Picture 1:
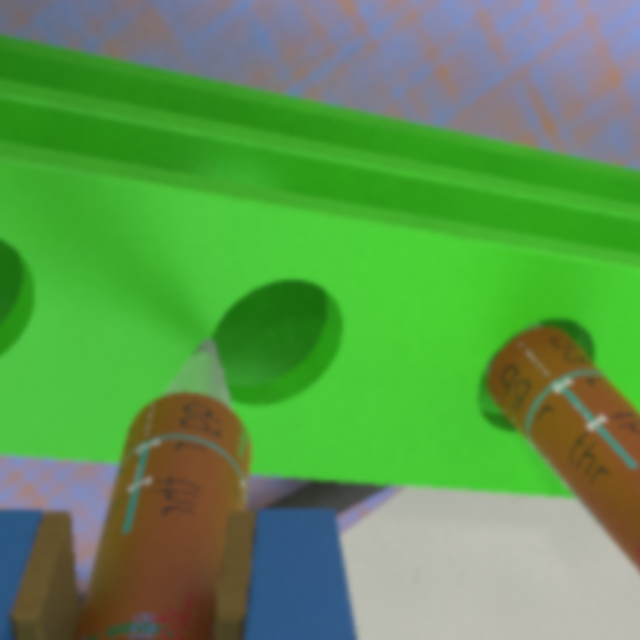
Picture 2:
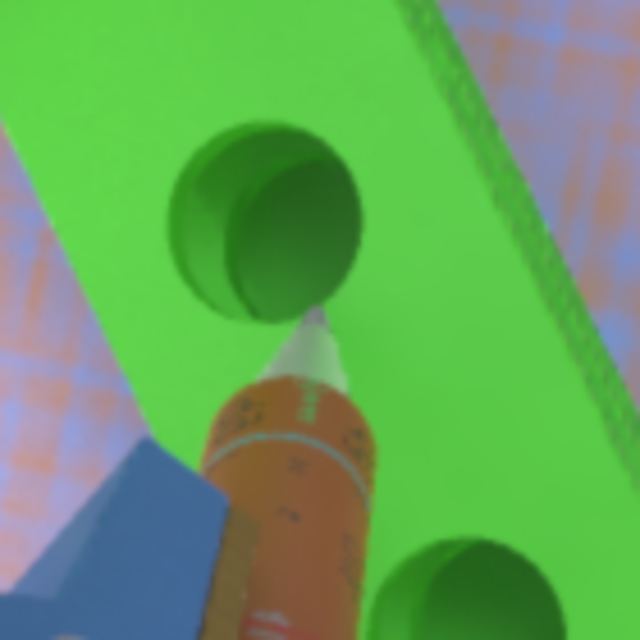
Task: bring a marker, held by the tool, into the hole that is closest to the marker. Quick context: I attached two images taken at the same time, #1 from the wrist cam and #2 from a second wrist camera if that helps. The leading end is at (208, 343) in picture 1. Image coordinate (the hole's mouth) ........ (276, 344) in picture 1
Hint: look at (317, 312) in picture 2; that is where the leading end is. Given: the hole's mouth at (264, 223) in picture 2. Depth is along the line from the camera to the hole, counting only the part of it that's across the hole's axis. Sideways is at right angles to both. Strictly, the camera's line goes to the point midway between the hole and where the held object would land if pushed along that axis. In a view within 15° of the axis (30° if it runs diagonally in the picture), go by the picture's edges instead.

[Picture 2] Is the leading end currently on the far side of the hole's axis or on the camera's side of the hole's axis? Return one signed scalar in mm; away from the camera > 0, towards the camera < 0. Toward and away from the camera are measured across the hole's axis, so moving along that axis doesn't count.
-8
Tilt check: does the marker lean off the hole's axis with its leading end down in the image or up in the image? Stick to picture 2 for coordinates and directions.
up
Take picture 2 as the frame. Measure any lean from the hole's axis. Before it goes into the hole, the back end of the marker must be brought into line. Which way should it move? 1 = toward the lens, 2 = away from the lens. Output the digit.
2
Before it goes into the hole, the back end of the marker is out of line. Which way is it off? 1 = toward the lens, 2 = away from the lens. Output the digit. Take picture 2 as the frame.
1
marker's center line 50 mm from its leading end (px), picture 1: (172, 535)
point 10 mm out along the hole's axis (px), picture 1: (308, 388)
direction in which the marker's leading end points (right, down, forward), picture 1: [0.00, -0.50, 0.87]
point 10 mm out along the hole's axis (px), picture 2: (232, 208)
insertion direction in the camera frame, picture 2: [0.17, -0.06, 0.98]
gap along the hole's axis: 0 mm
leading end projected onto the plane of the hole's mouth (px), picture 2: (318, 313)
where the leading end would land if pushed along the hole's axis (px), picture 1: (206, 341)
